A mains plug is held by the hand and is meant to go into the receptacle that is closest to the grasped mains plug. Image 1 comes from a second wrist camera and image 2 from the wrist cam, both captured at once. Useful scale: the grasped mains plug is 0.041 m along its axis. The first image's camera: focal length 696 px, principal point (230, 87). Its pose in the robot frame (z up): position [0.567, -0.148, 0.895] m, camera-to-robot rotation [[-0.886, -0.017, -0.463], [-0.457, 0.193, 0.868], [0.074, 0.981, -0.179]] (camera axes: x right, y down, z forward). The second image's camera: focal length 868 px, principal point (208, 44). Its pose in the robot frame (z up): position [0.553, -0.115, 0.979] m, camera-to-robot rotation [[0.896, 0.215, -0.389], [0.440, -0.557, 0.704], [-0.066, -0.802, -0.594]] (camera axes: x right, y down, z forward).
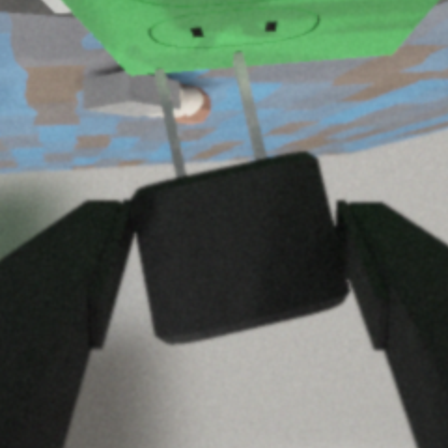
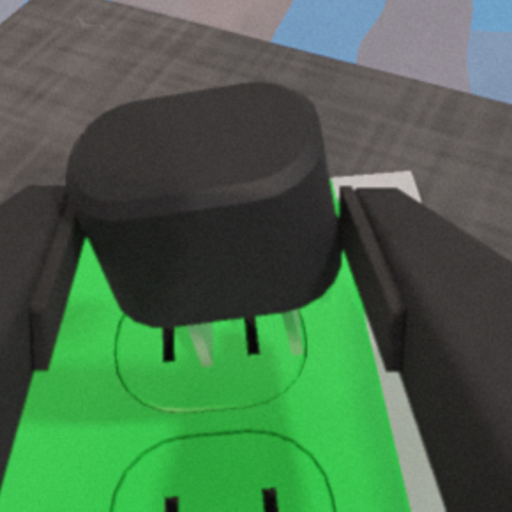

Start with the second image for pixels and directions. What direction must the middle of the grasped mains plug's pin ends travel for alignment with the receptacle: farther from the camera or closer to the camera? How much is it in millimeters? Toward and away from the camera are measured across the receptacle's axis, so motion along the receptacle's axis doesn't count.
farther, 6 mm
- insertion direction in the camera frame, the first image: [-0.07, -0.98, 0.18]
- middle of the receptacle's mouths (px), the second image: (210, 339)
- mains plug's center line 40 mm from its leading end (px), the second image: (189, 142)
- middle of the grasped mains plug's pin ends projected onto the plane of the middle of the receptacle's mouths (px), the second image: (253, 369)
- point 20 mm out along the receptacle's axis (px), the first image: (243, 146)
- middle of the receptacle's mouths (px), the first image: (234, 29)
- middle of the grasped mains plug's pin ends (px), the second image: (251, 342)
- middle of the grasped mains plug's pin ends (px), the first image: (198, 63)

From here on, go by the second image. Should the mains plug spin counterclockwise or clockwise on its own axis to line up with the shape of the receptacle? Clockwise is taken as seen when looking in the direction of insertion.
counterclockwise

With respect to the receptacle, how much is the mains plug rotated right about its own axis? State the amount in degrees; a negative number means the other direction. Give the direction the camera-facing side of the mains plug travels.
-3
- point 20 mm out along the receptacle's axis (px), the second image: (200, 252)
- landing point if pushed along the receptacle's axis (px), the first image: (196, 23)

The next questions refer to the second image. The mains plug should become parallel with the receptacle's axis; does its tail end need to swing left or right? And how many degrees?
right, 8°

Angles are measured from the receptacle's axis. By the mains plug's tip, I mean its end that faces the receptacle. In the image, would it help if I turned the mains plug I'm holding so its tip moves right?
No

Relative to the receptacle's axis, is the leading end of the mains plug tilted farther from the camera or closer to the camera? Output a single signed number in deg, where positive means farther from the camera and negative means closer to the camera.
1
